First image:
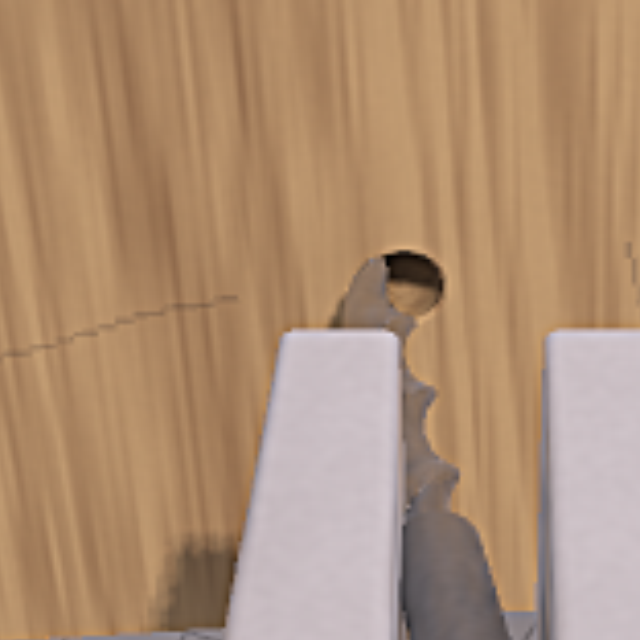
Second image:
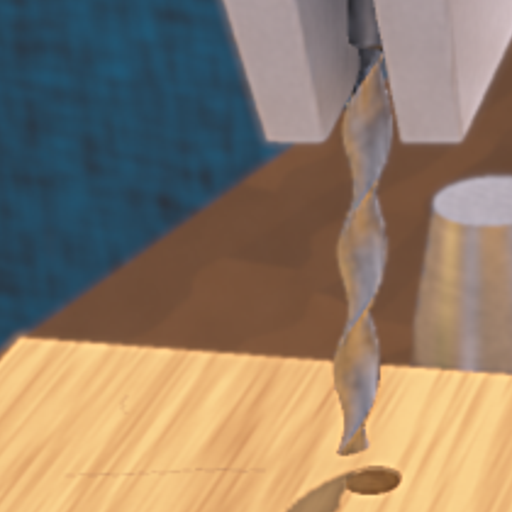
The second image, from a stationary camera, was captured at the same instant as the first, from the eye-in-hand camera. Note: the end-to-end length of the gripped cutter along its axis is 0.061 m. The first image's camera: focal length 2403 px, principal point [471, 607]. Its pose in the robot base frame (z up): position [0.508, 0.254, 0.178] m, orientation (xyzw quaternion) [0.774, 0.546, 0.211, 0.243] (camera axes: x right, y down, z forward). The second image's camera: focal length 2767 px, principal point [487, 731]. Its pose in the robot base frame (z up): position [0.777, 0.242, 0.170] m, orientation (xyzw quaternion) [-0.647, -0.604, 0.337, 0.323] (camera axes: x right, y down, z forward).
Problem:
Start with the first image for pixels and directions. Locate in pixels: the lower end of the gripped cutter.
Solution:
[369, 289]

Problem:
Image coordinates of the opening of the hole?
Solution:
[404, 289]

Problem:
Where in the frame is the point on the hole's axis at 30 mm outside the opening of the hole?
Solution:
[429, 609]

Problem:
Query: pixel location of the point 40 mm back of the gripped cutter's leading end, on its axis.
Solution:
[453, 617]

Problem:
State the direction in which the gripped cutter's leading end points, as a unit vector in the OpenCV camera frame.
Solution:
[-0.12, -0.45, 0.88]

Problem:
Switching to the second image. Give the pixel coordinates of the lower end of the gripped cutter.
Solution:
[353, 449]

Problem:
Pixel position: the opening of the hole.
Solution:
[372, 480]

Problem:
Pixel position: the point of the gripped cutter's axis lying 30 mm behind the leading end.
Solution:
[369, 89]

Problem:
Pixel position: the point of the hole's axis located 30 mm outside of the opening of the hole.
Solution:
[346, 139]

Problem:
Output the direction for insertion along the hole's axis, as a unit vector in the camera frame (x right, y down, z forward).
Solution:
[0.05, 0.82, 0.56]

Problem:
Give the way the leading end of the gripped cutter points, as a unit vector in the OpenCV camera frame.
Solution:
[-0.06, 0.90, 0.43]

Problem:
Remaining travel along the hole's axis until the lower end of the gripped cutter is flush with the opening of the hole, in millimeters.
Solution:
2.1 mm

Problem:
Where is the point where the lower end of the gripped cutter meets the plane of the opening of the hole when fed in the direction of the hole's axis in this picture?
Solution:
[354, 470]

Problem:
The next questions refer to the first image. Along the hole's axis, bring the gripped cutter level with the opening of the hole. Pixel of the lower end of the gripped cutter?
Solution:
[368, 271]

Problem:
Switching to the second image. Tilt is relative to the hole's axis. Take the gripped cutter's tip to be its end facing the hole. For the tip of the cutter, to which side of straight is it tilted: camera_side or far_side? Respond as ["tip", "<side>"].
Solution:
["tip", "camera_side"]

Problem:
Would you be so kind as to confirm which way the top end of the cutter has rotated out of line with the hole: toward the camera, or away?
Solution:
Away

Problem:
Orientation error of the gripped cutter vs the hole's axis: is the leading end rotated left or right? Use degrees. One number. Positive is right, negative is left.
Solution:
-7

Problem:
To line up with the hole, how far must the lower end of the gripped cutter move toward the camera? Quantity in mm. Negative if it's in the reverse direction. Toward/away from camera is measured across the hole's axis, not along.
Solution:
1.9

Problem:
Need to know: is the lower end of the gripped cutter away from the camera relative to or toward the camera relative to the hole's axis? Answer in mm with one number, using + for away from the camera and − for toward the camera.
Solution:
1.9

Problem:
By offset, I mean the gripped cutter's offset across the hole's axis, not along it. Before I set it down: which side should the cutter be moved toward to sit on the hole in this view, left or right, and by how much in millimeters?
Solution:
Right, 1.4 millimeters

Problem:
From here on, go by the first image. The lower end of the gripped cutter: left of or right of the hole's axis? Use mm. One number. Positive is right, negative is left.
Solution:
-1.9
